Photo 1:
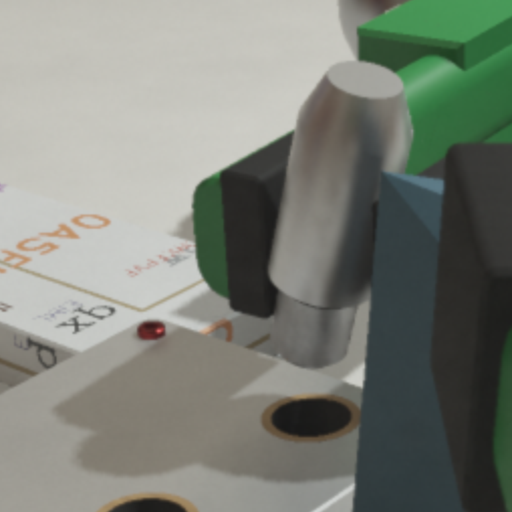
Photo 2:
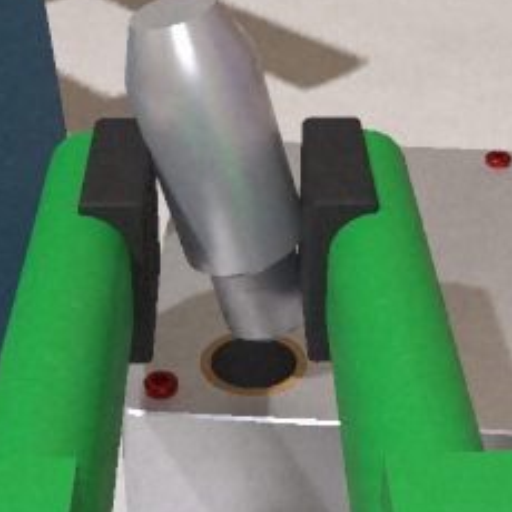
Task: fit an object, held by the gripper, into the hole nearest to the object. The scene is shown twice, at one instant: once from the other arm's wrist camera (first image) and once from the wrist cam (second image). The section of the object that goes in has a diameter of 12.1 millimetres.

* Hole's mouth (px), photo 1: [311, 417]
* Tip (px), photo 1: [306, 352]
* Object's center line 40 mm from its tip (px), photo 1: [355, 122]
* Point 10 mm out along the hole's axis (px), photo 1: [308, 358]
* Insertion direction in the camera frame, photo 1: [0.06, 0.90, 0.44]
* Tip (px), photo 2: [272, 322]
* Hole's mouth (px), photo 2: [253, 362]
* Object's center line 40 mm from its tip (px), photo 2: [188, 61]
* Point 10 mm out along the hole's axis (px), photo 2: [253, 304]
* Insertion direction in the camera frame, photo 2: [-0.01, 0.85, 0.53]
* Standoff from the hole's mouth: 9.1 mm
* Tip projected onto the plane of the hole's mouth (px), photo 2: [271, 375]
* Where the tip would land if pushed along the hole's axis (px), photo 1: [309, 405]
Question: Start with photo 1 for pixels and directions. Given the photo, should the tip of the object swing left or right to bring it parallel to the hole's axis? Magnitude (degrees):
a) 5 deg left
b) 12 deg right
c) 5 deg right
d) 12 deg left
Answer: b
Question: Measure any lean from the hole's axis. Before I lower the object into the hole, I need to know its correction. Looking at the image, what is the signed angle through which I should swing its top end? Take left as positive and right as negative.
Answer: 12°
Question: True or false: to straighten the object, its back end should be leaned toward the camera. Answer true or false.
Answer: false
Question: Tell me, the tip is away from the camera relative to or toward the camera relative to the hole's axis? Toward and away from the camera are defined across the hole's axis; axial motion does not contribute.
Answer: Away
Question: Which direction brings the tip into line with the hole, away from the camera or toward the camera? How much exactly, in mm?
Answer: Toward, 3.9 mm
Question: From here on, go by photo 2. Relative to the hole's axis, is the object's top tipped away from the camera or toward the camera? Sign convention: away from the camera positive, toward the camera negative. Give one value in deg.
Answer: 0
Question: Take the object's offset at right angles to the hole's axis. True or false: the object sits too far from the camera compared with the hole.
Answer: False
